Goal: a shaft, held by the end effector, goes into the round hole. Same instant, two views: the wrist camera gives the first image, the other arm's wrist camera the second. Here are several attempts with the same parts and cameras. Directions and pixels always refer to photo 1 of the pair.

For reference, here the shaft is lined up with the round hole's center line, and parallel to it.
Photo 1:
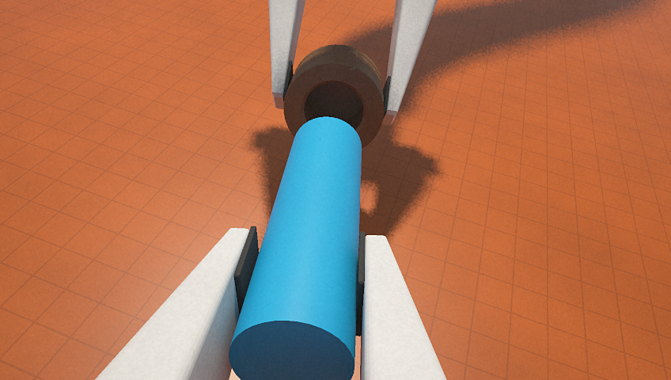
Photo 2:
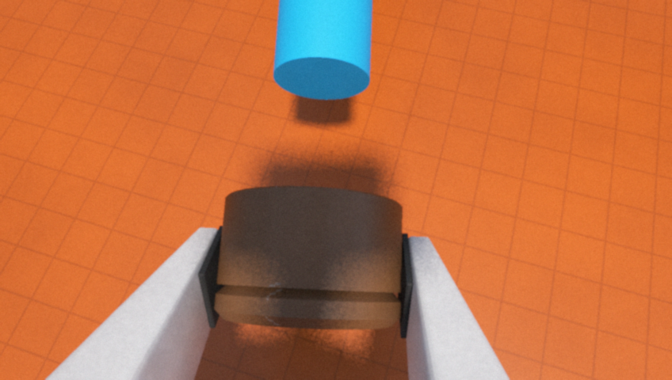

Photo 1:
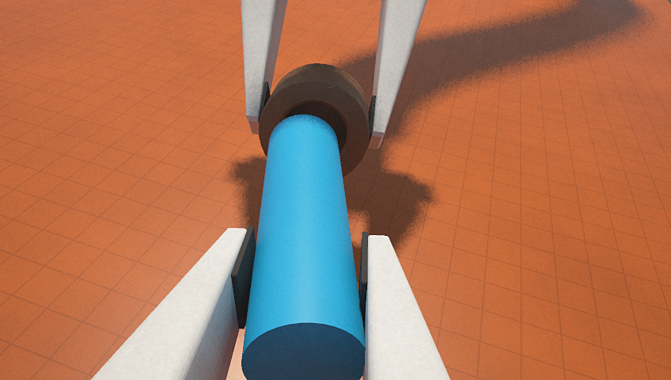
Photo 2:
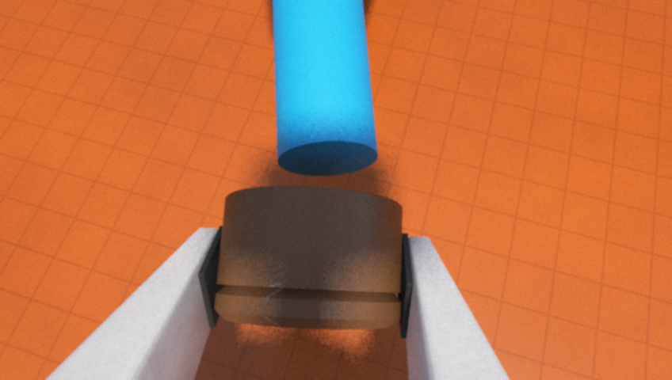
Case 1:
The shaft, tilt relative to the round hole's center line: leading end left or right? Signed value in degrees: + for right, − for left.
-7
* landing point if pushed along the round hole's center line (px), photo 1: (306, 134)
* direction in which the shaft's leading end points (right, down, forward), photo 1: [-0.06, -0.55, 0.83]

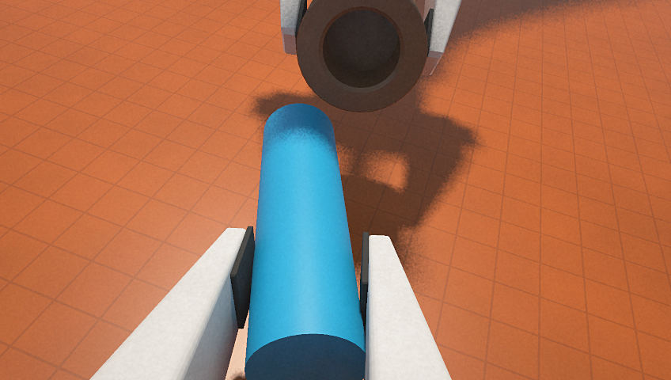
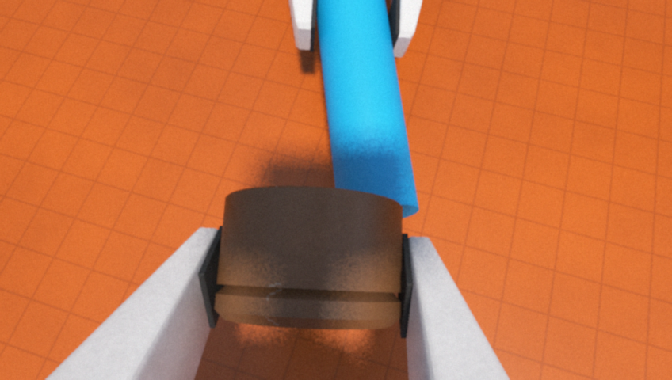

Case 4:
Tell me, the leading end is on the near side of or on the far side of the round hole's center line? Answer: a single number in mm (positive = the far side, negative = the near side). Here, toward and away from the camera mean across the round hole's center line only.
28.5

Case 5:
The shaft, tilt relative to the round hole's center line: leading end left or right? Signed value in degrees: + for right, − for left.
-9
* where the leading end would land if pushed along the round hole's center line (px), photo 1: (300, 131)
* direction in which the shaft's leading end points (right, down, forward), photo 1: [-0.08, -0.61, 0.78]

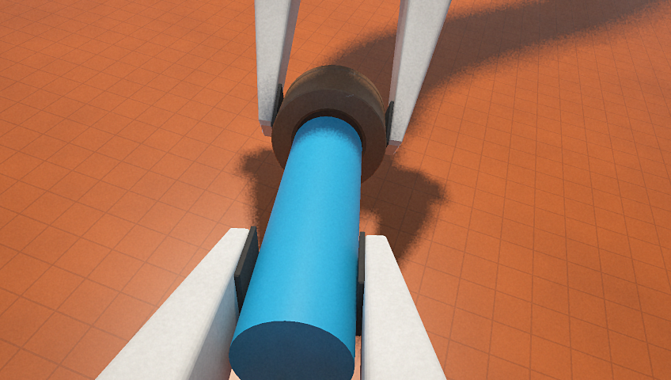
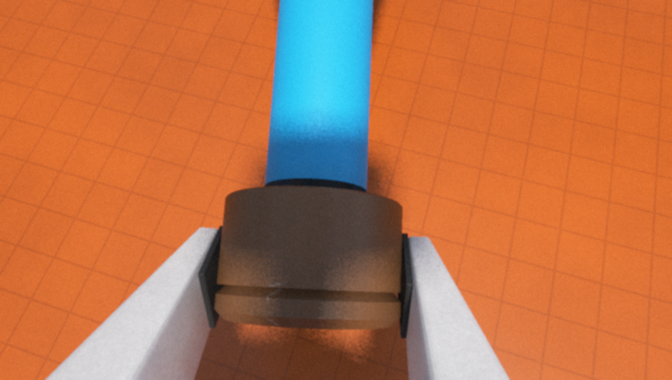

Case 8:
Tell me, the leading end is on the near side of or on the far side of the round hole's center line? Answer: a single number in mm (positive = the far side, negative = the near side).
0.0

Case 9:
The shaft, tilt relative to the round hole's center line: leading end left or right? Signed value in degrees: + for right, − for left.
0
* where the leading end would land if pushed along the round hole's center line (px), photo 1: (328, 143)
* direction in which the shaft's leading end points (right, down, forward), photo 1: [0.07, -0.54, 0.84]

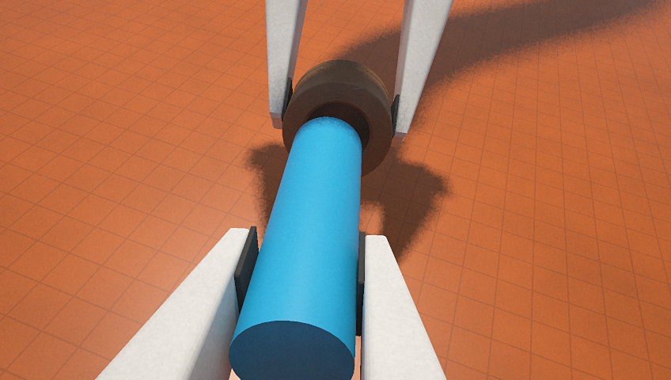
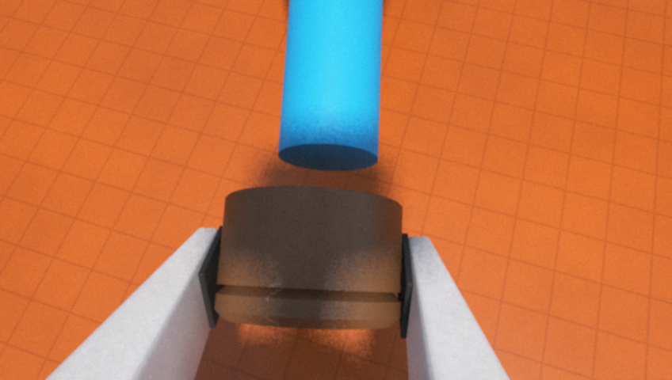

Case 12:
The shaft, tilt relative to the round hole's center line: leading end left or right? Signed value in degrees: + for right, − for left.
0
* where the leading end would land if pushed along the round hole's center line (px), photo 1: (329, 134)
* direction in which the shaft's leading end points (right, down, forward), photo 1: [0.07, -0.54, 0.84]
